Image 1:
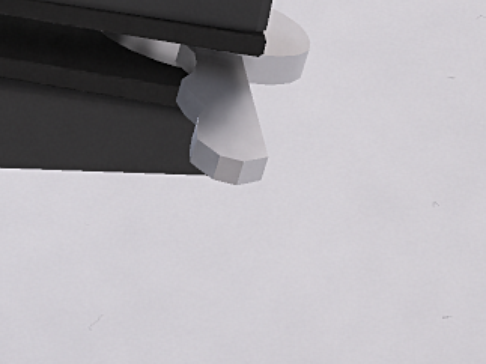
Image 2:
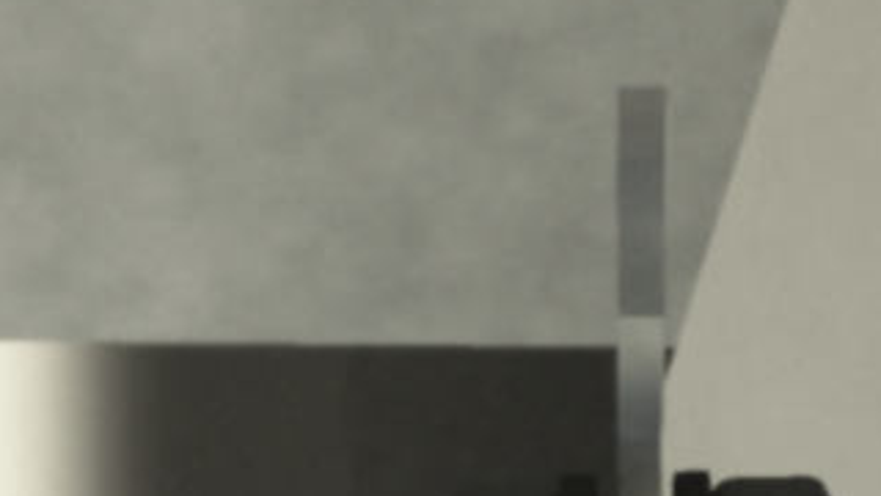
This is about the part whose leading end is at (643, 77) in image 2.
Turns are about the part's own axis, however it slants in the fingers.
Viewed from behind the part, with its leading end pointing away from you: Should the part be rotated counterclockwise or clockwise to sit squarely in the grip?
clockwise
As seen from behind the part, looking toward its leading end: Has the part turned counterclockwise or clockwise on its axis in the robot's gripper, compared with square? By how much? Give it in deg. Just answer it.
5.0° counterclockwise
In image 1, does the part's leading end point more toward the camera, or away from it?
toward
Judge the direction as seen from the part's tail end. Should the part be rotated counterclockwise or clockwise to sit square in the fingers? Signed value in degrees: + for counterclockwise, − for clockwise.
-5.0
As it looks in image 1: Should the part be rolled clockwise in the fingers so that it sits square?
no
